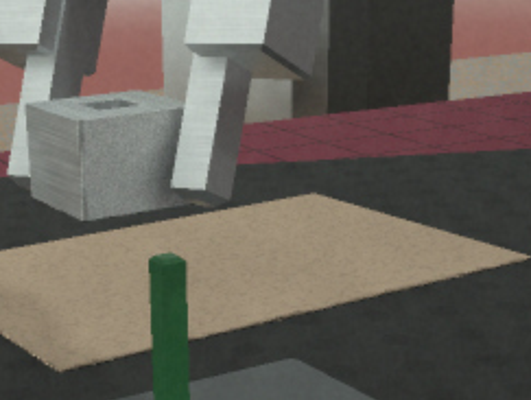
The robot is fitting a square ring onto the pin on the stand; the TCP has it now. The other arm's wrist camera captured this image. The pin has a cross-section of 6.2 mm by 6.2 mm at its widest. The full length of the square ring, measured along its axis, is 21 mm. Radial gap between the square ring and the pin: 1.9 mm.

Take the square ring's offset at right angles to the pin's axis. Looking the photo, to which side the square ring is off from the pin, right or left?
Left

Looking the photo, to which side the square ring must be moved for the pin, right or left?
Right
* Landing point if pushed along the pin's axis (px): [116, 258]
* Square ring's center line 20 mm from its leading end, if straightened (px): [110, 108]
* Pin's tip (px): [167, 255]

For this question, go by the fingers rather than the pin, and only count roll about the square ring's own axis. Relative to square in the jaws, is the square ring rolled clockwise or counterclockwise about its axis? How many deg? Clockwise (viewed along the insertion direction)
Clockwise, 27°
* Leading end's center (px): [114, 199]
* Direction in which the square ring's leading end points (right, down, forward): [0.03, 0.93, 0.37]
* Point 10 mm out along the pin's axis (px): [165, 212]
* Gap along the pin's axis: 13 mm

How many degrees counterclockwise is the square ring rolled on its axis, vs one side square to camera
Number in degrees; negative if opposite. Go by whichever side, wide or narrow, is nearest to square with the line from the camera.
+26
